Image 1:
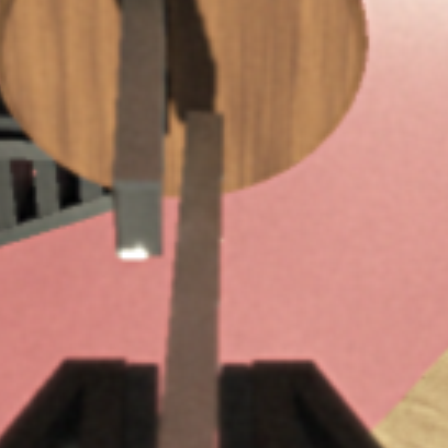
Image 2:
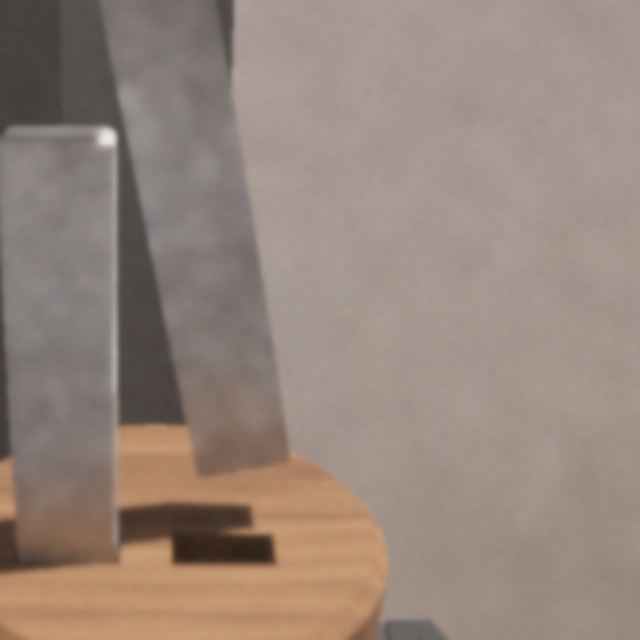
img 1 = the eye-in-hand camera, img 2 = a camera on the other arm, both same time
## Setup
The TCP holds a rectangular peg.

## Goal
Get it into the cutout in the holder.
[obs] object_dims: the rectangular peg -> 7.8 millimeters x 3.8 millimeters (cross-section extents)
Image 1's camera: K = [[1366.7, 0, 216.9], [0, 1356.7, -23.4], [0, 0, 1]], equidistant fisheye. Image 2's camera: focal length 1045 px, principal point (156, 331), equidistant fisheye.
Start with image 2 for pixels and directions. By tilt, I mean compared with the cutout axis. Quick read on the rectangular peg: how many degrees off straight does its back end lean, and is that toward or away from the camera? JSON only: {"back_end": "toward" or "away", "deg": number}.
{"back_end": "toward", "deg": 3.6}
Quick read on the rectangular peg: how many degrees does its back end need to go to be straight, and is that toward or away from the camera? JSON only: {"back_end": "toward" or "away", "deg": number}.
{"back_end": "away", "deg": 3.6}
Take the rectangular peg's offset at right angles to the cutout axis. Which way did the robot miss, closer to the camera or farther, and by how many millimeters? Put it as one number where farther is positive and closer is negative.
+5.9 mm
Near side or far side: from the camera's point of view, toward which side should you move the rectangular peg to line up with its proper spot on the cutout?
Near side
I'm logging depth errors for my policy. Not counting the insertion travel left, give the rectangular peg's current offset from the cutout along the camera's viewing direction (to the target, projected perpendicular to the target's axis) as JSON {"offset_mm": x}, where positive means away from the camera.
{"offset_mm": 5.9}
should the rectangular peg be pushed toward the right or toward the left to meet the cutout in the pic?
toward the left
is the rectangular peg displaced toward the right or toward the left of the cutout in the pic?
toward the right
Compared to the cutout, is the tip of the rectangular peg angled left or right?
Right.
